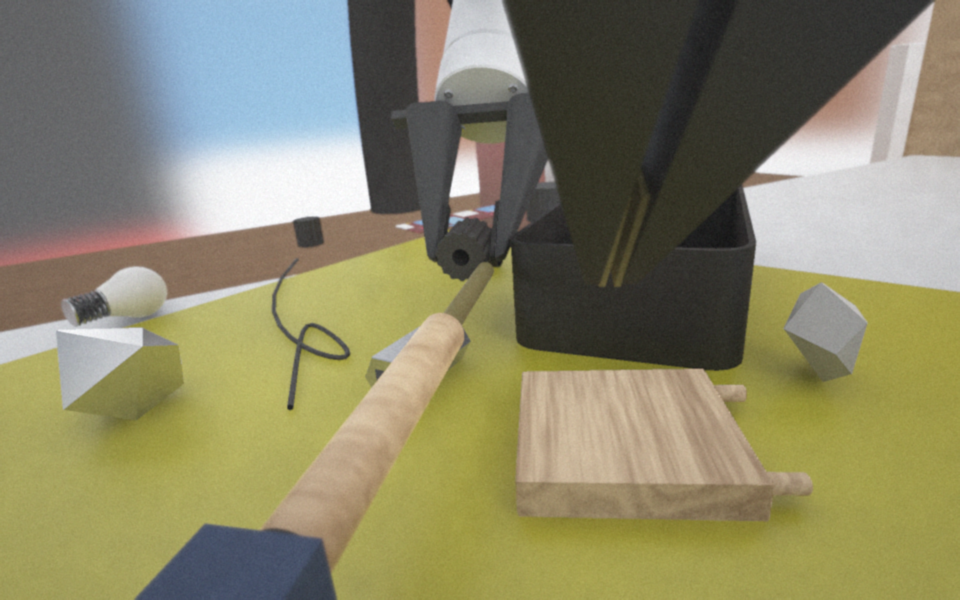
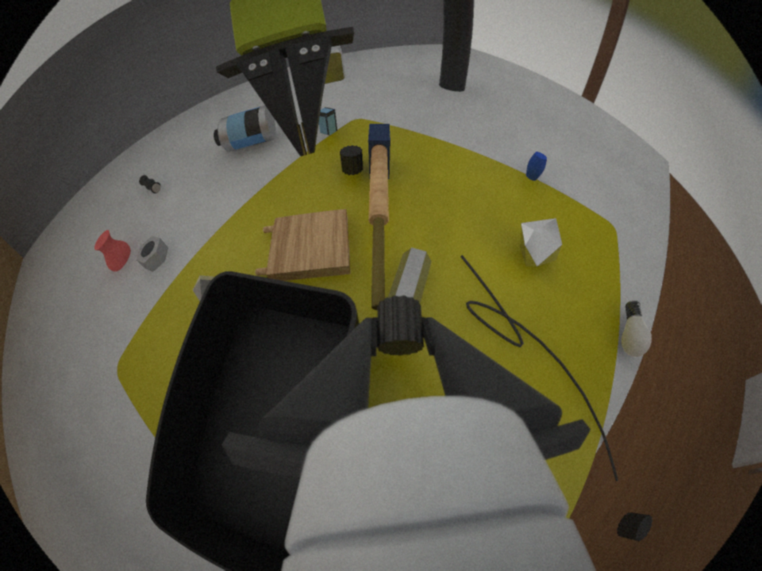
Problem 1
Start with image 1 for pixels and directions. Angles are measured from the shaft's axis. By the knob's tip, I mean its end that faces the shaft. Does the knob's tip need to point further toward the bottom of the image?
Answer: No
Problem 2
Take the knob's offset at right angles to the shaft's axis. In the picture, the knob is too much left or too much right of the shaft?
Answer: Too much left
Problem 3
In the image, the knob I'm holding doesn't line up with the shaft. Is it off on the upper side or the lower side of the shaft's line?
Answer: upper
